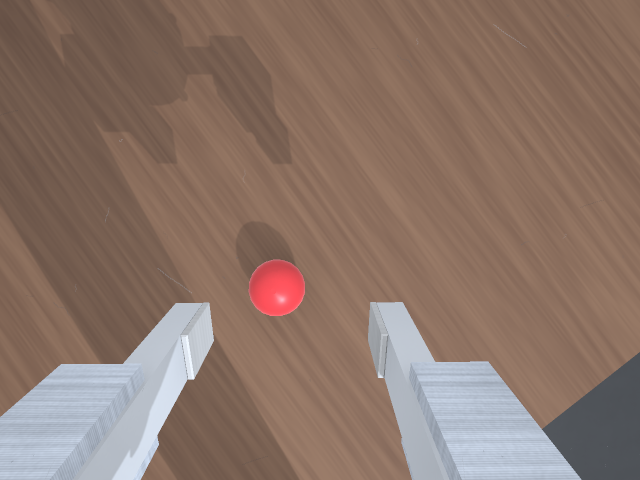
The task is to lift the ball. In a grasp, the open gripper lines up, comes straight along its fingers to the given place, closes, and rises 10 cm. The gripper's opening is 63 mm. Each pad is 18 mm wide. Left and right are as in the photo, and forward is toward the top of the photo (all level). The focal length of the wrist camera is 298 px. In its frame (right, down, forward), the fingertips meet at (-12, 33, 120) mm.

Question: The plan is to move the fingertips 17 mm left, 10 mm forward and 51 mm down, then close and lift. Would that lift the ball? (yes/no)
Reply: no
